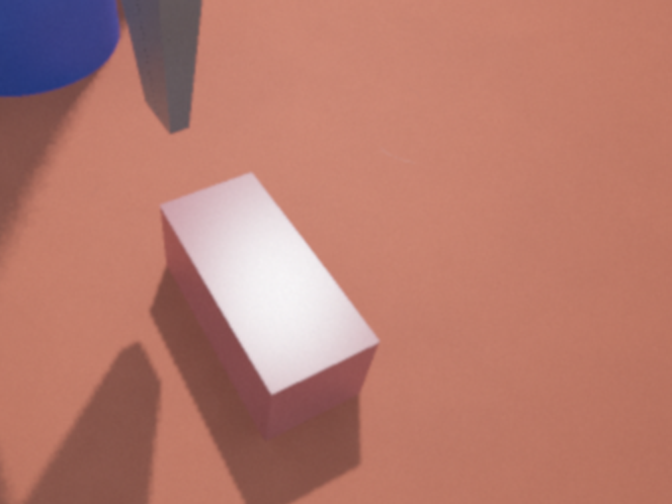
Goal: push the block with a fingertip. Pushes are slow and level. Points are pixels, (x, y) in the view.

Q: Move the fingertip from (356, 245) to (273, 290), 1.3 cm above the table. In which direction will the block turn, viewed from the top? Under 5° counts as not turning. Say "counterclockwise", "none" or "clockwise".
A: none
